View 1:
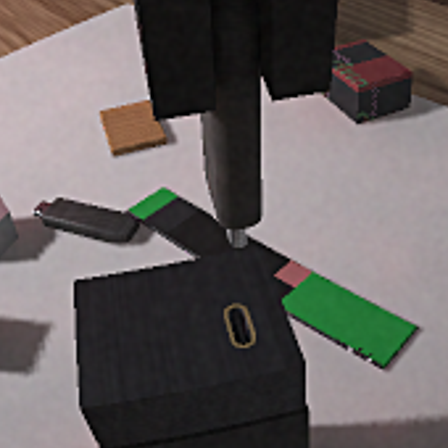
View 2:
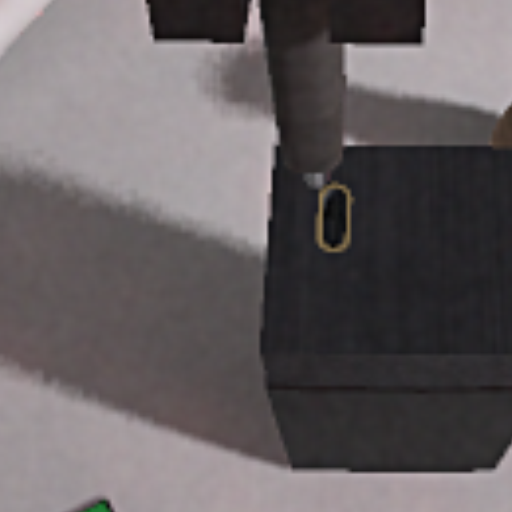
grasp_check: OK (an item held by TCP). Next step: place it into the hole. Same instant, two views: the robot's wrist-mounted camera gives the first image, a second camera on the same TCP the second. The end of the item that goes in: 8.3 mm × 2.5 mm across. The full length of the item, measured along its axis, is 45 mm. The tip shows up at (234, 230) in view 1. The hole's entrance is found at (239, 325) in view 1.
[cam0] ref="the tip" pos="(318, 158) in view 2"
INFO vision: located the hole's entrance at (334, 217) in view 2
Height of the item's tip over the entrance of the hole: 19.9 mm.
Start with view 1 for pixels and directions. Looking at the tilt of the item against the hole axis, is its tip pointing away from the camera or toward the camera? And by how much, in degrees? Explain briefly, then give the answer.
If it were straight, the item would be seen about 48° from end-on
It's seen about 44° from end-on
Its rear end leans 48 - 44 = 4° toward the camera, so its tip points away from the camera
So: Away, 4°
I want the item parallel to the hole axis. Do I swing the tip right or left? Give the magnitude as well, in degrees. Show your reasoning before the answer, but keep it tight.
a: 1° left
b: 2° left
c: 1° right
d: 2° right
Tip at (234, 230)
30 mm back along its center line: (226, 63)
If it were straight, that would be at (217, 56)
The difference has a component of 8.2 px right
At about 7.78 px/mm, that's 8.2 / 7.78 = 1.1 mm
Its rear end leans asin(1.1 / 30) = 2° that way, so its tip points left
So: d
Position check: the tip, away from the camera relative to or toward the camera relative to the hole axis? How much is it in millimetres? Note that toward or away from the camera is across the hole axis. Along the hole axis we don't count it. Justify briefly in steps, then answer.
View 1: tip at (234, 230), hole at (239, 325)
View 2: tip at (318, 158), hole at (334, 217)
Let g be the gap along the axis, d the offset away from view 1's camera, and s the offset to the right in view 1
s ≈ 0.9 mm
In view 1 it looks 14.9 mm out along the axis: 0.64 g + 0.77 d = 14.9
In view 2 it looks 6.7 mm out along the axis: 0.46 g - 0.87 d + 0.19 s = 6.7
Solving: g = 19.7 mm, d = 2.9 mm
So: Away, 2.9 mm
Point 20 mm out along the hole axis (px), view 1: (229, 242)
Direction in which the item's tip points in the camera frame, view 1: [0.00, 0.82, 0.57]
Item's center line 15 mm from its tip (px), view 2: (309, 70)
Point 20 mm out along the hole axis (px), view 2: (330, 136)
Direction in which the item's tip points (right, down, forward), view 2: [0.03, 0.68, 0.74]
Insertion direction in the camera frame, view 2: [0.00, 0.62, 0.79]
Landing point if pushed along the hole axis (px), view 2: (324, 236)
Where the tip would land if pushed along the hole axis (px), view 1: (243, 312)
